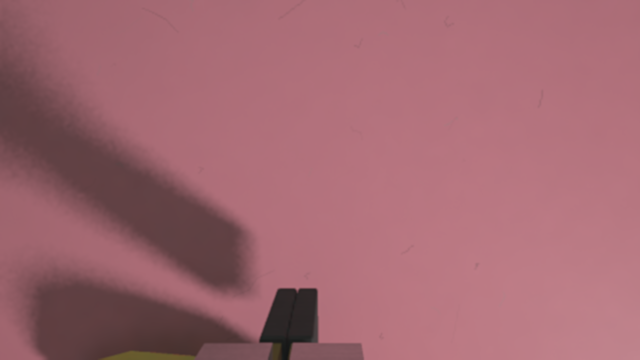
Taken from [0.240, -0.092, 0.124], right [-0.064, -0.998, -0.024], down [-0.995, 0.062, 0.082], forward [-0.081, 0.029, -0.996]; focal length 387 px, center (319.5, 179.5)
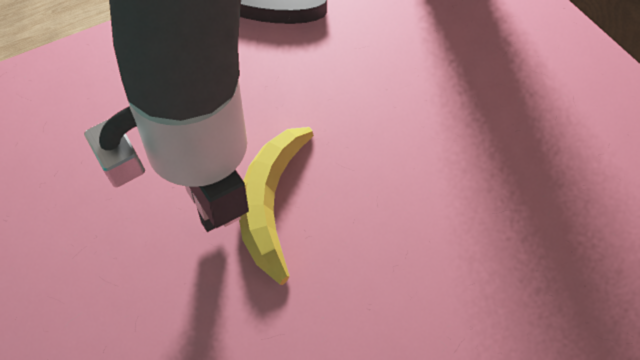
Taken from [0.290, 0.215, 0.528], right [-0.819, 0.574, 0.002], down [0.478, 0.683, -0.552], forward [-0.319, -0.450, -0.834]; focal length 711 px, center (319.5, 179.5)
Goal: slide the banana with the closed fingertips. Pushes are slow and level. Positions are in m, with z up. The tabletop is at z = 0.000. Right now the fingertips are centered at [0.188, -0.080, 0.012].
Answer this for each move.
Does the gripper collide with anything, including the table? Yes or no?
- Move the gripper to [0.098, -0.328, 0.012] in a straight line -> No
